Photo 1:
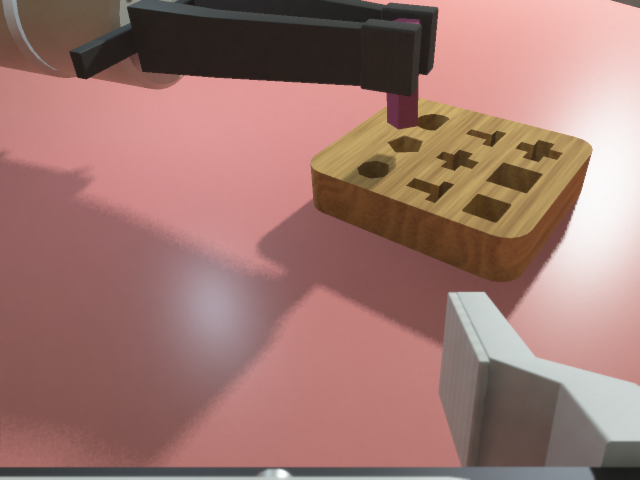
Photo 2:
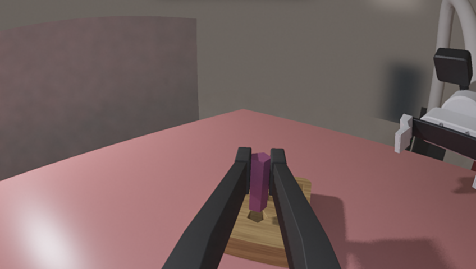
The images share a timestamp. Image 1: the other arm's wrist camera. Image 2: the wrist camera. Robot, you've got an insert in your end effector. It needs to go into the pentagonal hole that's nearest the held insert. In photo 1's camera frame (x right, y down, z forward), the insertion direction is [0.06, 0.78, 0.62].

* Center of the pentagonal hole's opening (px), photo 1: (405, 144)
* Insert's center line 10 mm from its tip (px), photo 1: (404, 101)
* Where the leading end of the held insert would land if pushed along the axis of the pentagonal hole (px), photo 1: (403, 143)
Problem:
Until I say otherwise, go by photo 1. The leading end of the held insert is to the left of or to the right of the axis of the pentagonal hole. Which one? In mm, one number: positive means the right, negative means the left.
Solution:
-1.2
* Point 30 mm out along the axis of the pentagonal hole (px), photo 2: (259, 184)
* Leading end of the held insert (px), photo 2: (257, 206)
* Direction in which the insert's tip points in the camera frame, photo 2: [-0.01, 0.93, 0.37]
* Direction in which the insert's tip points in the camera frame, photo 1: [0.09, 0.78, 0.62]
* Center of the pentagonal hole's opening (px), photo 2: (257, 215)
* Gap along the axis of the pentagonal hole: 10.7 mm
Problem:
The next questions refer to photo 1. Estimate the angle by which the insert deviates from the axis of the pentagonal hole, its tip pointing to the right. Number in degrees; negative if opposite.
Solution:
+2
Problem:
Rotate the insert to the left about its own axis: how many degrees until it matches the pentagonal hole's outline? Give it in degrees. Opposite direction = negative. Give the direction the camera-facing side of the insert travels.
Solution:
+13
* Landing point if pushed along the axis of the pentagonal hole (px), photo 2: (256, 216)
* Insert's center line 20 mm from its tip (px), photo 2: (258, 185)
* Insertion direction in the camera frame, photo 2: [0.00, 0.94, 0.35]
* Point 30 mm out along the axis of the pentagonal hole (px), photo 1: (408, 81)
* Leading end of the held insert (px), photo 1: (403, 122)
